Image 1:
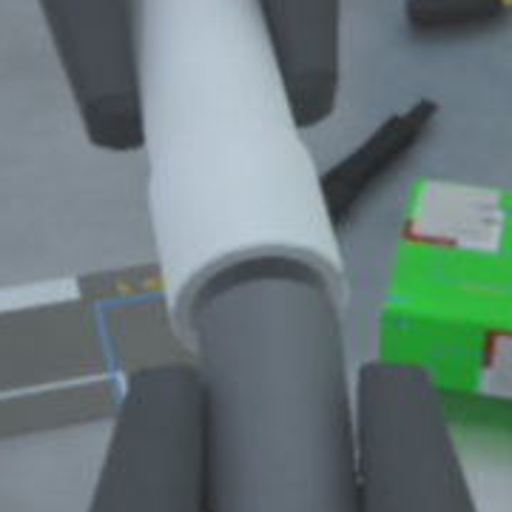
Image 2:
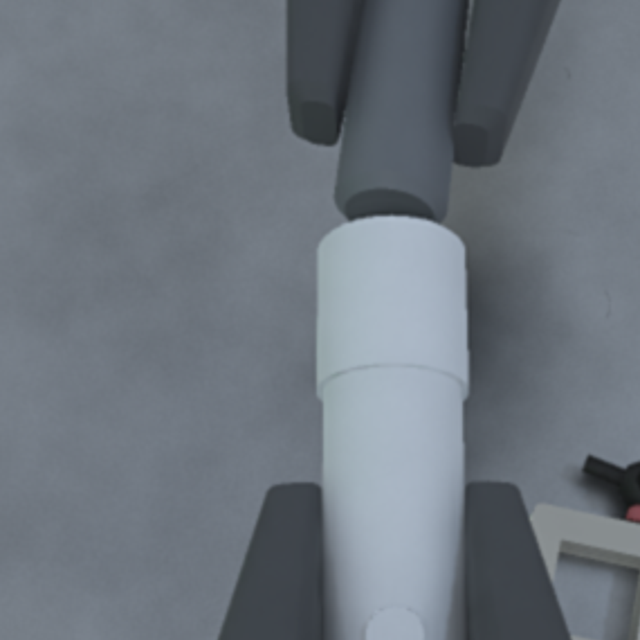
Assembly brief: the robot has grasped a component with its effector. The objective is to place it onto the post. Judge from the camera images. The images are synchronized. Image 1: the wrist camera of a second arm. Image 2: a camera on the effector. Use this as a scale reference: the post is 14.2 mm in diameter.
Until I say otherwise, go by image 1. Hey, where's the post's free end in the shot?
(267, 316)

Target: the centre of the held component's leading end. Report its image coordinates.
(260, 308)

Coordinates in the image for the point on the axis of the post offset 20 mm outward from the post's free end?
(257, 173)

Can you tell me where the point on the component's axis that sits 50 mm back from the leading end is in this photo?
(192, 14)

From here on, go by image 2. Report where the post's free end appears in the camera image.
(389, 214)

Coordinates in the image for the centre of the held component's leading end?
(391, 251)

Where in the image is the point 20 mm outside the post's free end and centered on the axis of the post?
(371, 362)

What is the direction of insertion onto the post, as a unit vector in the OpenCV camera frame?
[0.09, -0.94, 0.31]

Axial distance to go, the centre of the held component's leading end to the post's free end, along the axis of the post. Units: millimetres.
3 mm

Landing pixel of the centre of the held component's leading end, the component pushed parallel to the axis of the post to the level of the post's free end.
(394, 227)

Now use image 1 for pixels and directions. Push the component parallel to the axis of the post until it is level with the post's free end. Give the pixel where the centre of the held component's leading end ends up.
(262, 334)

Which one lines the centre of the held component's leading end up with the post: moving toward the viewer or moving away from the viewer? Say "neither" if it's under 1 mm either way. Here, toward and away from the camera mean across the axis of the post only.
toward

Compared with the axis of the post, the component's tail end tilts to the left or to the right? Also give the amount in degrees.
left, 7°

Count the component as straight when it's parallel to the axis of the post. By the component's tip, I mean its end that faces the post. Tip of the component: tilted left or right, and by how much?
Right by 7°

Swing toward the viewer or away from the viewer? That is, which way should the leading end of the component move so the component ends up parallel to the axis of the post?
away

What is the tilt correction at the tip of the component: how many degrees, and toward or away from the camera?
2° away from the camera

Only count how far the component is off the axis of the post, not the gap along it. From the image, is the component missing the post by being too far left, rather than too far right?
Yes

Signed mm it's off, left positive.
1 mm
